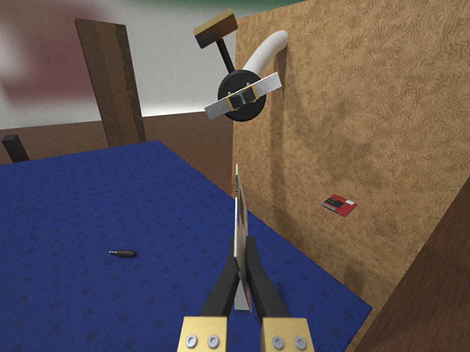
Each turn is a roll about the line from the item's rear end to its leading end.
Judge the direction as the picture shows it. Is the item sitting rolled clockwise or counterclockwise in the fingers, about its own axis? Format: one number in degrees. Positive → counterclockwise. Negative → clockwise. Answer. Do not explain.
+9
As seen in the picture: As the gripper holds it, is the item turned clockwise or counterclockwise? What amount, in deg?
9° counterclockwise
